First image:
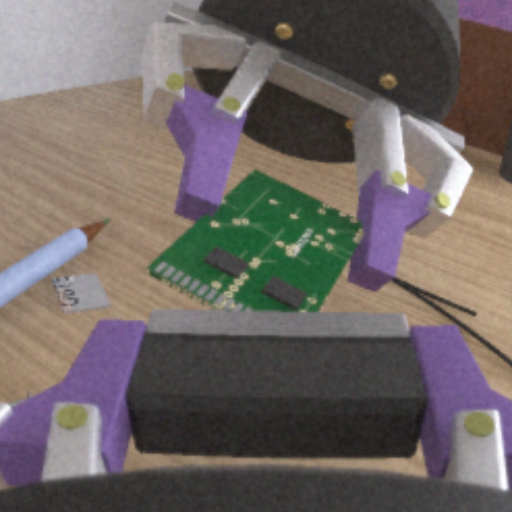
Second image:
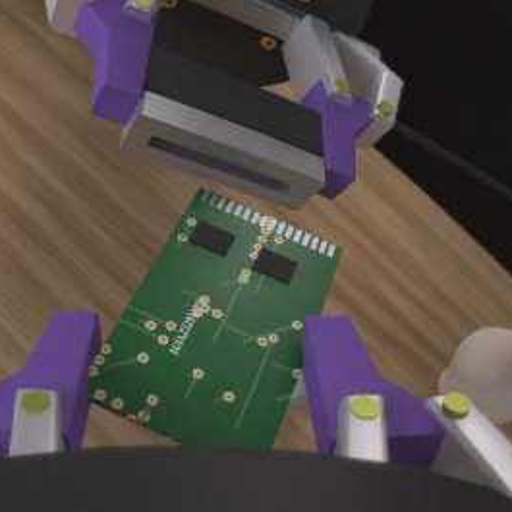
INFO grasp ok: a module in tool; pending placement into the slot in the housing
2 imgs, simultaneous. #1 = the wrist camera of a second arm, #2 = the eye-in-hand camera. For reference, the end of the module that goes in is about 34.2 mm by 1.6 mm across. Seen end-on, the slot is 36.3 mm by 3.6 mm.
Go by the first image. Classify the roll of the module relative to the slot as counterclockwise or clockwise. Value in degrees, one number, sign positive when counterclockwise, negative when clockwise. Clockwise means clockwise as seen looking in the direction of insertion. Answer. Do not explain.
18

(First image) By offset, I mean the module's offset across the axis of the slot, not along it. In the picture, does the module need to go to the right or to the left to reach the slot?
It needs to go to the right.

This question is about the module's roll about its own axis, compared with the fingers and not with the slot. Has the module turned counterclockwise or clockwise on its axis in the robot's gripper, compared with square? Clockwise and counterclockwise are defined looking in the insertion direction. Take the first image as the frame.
clockwise

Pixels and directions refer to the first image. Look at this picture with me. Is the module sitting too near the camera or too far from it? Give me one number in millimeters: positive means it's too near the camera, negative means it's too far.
-1.1 mm

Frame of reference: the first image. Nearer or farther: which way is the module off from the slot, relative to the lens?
Farther

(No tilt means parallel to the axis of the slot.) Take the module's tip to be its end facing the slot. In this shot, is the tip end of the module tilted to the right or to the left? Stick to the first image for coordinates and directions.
It's tilted to the left.

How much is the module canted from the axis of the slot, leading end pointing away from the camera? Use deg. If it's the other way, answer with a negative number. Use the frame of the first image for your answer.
3
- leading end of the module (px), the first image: (218, 310)
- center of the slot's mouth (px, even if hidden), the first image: (277, 341)
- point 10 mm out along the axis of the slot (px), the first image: (278, 310)
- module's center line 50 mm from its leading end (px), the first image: (304, 206)
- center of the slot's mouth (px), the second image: (225, 166)
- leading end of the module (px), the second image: (270, 218)
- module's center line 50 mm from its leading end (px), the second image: (178, 412)
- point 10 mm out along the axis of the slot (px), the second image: (223, 203)
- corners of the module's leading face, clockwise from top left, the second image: (200, 186), (343, 247), (340, 251), (199, 191)
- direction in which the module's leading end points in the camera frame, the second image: [0.39, -0.69, 0.62]
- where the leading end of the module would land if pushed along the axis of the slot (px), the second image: (270, 183)
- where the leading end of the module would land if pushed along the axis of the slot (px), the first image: (213, 340)
